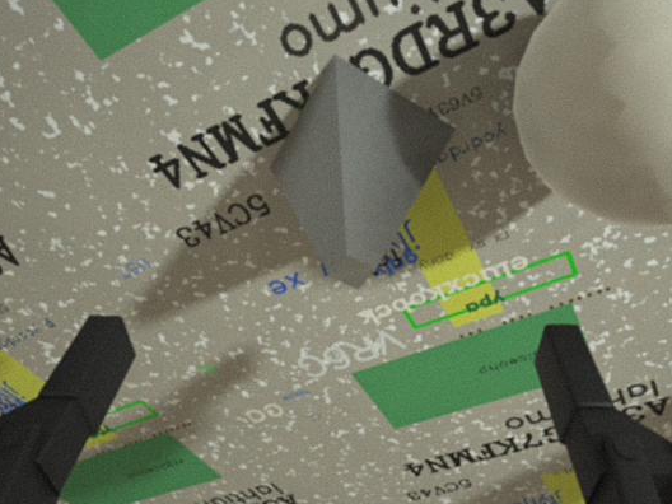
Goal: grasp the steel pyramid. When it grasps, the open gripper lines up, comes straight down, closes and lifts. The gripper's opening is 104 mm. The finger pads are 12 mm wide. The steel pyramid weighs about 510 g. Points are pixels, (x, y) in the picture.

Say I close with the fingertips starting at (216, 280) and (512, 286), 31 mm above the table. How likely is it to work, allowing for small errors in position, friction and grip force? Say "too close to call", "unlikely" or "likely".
unlikely
